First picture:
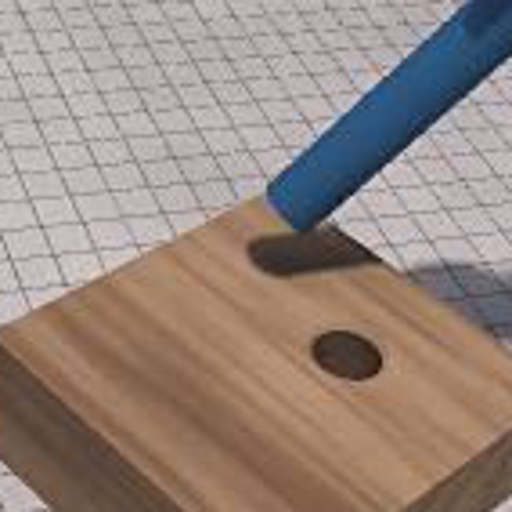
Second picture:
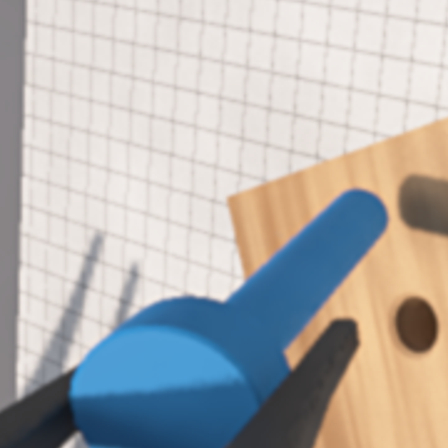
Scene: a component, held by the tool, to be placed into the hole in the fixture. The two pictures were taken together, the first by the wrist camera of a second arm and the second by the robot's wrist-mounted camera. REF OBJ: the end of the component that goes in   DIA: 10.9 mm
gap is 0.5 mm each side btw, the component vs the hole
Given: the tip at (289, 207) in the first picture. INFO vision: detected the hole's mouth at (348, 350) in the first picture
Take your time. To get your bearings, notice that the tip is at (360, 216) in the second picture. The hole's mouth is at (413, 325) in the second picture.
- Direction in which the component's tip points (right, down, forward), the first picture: [-0.62, 0.60, 0.51]
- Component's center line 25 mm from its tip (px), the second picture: (320, 257)
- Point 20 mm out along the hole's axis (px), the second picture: (338, 338)
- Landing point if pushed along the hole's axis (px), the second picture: (409, 213)
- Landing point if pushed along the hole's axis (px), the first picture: (274, 267)

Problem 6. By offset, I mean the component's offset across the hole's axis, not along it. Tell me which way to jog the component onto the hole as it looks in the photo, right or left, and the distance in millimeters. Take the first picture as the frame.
Right, 16 millimeters

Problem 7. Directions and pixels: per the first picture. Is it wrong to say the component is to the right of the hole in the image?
Yes

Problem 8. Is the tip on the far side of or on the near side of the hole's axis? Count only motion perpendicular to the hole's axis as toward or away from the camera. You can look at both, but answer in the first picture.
Far side

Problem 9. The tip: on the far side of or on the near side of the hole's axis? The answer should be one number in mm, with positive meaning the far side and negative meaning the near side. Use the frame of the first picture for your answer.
16

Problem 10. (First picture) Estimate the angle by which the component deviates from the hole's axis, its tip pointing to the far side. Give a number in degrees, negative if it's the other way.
-11

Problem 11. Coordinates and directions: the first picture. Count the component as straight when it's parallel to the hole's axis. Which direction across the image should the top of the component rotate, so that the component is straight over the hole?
Left

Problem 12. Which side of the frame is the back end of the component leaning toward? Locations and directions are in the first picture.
Right

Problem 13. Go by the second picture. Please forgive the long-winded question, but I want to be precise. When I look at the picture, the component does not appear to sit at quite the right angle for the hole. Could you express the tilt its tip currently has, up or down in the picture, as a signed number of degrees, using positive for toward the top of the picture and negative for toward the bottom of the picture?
+17°

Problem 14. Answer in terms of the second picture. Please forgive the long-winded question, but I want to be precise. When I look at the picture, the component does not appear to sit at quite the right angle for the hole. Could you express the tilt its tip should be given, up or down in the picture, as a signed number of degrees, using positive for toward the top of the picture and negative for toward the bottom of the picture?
-17°

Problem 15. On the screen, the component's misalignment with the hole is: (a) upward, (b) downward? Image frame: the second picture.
(a) upward
